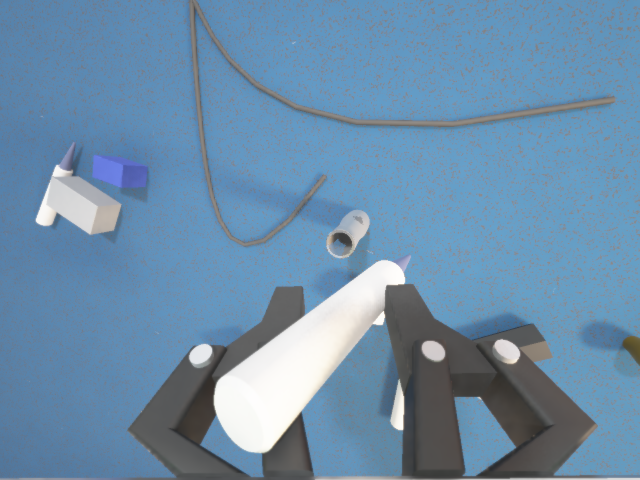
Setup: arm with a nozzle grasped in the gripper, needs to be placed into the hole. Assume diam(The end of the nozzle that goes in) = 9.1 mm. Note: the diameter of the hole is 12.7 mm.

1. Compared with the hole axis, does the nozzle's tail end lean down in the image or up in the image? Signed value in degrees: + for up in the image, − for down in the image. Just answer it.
-1
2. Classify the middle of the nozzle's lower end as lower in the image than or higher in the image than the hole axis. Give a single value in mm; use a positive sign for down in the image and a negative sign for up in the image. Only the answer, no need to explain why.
+1
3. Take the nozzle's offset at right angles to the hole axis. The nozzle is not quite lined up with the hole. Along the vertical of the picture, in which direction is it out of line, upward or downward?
Downward
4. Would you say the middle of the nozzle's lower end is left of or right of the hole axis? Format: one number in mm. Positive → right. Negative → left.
+34
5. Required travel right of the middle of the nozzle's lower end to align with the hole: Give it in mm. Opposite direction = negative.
-34
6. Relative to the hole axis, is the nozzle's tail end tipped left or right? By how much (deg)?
18° left
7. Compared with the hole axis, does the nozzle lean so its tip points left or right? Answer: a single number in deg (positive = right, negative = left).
+18
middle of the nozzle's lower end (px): (409, 256)
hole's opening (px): (340, 244)
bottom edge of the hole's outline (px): (339, 256)
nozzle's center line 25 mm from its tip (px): (391, 272)
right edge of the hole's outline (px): (352, 244)
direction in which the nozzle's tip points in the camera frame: [0.53, -0.20, 0.83]
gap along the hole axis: 12 mm
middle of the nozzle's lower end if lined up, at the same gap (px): (335, 250)
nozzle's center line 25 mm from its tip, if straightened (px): (413, 274)
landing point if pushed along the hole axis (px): (407, 249)
